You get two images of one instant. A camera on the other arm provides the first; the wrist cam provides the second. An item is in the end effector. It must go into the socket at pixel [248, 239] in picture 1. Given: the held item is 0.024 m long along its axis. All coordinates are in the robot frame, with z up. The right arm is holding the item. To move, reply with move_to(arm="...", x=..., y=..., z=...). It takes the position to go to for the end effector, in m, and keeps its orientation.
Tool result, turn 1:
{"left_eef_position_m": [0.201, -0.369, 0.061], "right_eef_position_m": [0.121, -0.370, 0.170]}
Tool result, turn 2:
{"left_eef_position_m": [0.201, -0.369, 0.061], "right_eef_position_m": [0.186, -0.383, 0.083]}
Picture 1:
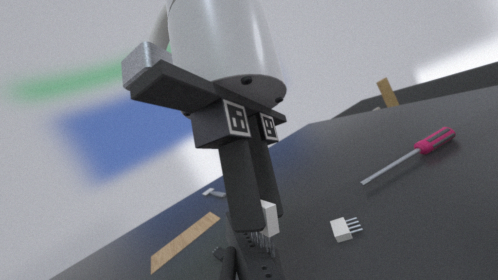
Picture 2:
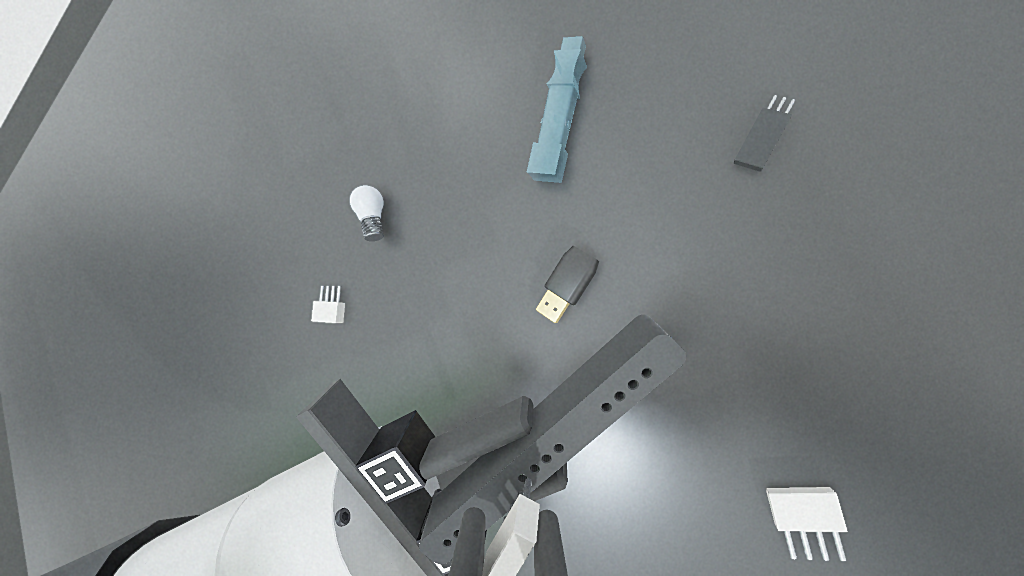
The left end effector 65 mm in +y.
move_to(arm="left", x=0.201, y=-0.304, z=0.061)
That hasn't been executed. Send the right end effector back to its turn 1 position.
move_to(arm="right", x=0.121, y=-0.370, z=0.170)
